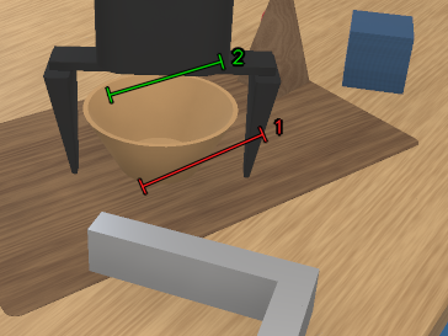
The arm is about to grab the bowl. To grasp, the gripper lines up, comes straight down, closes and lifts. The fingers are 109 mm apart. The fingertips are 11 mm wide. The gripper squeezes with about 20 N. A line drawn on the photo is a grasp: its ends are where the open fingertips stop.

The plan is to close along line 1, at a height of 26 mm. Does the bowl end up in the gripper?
No.
